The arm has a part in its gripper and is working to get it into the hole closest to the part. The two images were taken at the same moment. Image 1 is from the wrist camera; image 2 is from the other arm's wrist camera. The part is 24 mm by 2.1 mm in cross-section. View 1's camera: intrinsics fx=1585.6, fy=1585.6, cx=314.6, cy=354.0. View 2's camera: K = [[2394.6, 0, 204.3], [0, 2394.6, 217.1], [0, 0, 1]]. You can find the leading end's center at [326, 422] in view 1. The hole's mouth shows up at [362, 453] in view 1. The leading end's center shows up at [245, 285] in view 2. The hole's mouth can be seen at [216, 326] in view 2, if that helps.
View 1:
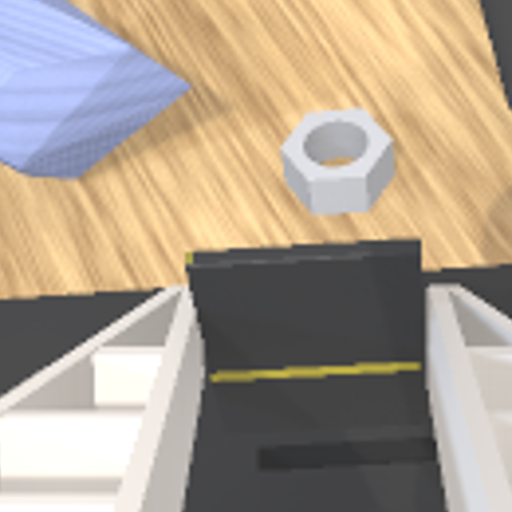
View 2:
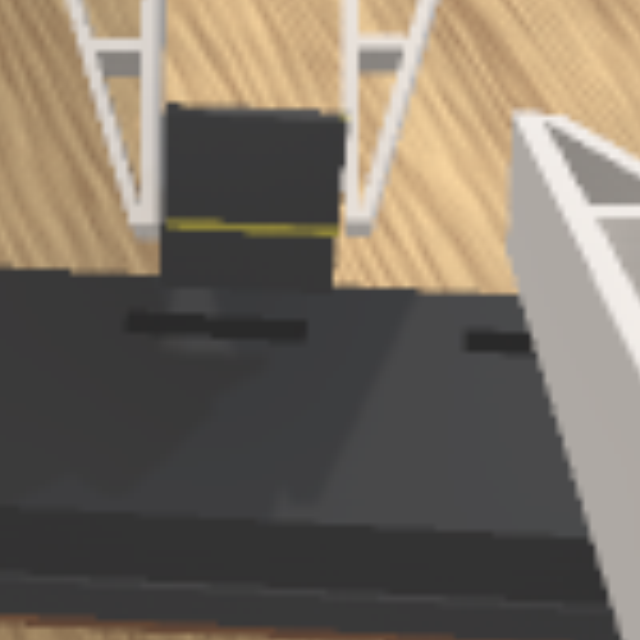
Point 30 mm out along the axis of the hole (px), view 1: [341, 274]
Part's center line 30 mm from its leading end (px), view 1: [304, 263]
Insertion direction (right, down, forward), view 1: [0.10, 0.69, 0.72]
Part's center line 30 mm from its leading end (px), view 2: [256, 123]
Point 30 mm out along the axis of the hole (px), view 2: [226, 192]
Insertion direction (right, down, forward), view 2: [-0.04, 0.63, 0.78]
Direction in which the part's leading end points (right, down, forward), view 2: [-0.03, 0.73, 0.68]
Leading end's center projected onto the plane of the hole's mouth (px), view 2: [243, 319]
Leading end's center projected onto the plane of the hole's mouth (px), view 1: [332, 465]

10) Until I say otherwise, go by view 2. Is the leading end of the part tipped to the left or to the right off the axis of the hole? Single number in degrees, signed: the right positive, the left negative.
1

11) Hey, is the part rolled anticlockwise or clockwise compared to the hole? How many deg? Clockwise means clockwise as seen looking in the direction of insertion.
0 deg

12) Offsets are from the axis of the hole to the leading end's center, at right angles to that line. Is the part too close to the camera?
No.

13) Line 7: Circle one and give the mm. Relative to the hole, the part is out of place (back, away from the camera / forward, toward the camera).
Back, away from the camera, 1.7 mm

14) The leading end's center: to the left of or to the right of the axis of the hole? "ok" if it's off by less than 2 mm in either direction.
Right

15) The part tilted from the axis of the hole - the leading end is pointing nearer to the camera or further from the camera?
Nearer

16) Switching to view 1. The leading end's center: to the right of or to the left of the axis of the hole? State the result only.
Left
